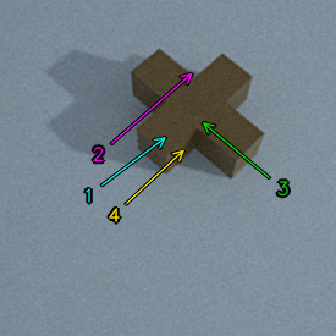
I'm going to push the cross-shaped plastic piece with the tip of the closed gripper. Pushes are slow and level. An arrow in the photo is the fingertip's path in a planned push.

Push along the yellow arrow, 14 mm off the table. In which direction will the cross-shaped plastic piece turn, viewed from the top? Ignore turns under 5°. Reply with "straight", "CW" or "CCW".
CCW
